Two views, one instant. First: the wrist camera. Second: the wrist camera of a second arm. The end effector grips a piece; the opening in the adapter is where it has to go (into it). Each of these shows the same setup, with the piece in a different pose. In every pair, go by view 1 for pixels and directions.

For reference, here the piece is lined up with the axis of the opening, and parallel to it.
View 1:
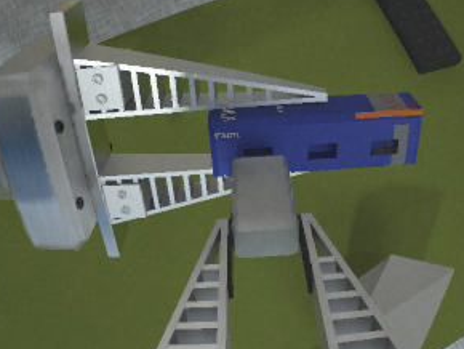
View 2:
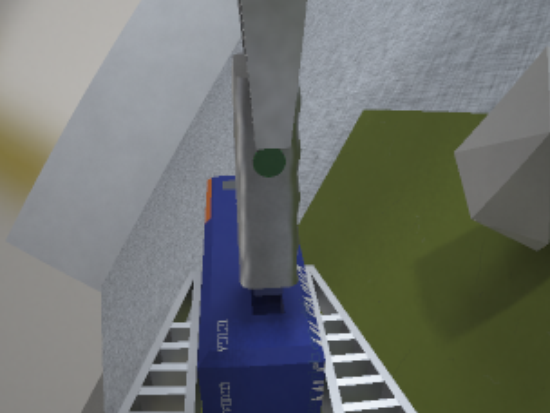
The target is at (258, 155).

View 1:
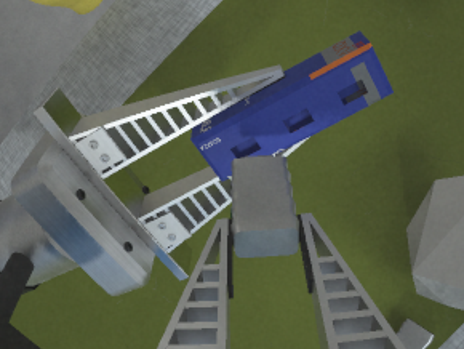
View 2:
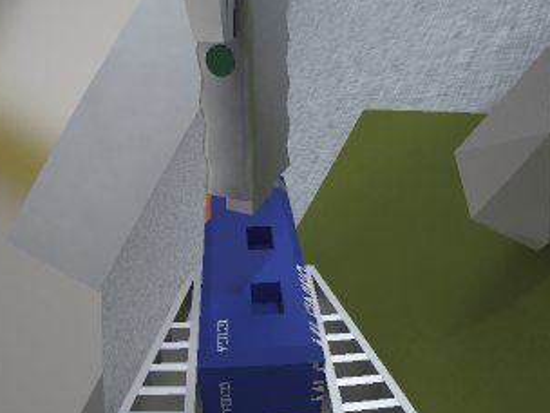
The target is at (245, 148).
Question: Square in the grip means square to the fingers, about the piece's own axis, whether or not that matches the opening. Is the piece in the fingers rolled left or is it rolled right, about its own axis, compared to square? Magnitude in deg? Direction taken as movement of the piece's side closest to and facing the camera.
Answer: 0°

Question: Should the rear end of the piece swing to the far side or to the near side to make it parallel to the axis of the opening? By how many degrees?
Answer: 0°

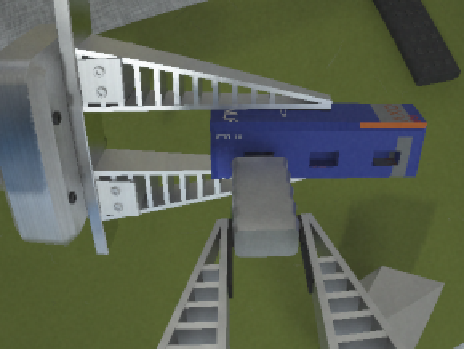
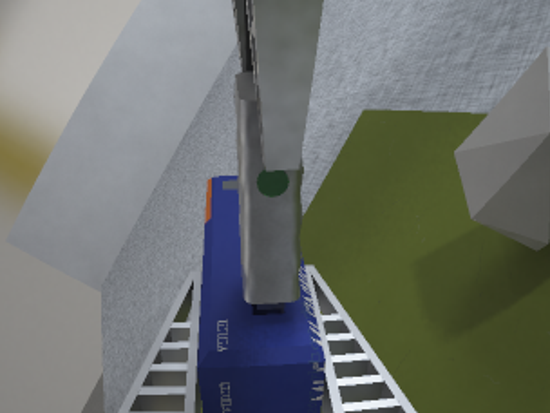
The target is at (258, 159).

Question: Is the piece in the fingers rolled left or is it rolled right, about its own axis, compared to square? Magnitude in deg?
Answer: Right, 3°

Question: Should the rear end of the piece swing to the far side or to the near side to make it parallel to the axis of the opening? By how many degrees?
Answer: 0°

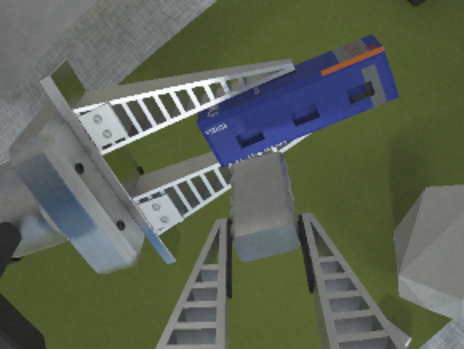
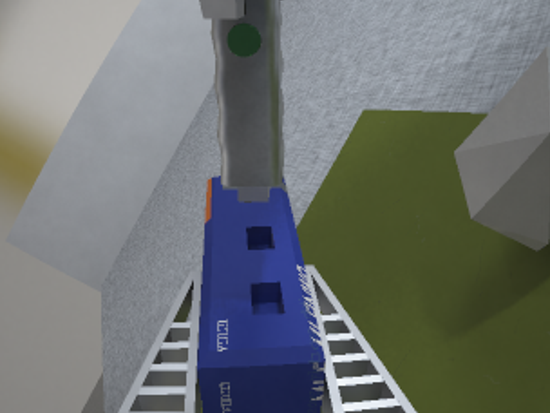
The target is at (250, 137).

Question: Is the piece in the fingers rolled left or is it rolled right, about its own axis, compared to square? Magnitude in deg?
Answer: Left, 14°

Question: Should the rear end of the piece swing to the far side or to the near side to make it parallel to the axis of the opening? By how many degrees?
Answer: Far side, 1°

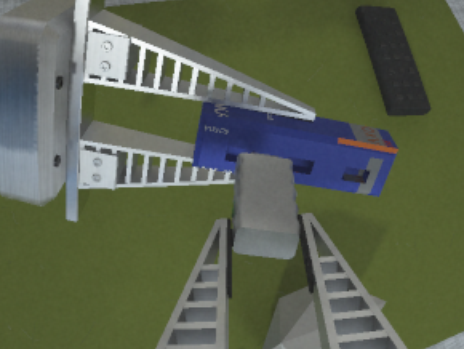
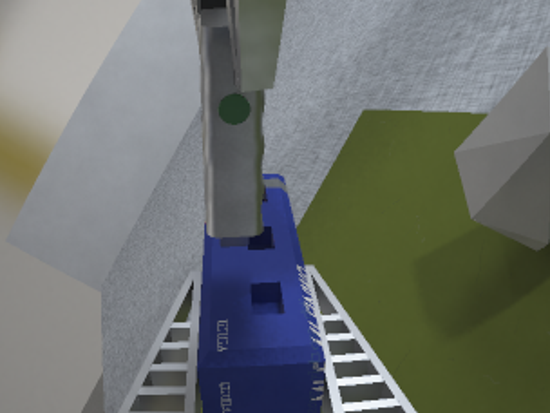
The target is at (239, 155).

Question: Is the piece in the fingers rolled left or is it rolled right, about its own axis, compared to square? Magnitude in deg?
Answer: Right, 12°

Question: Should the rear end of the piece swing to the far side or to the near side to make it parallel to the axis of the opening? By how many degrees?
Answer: Near side, 1°
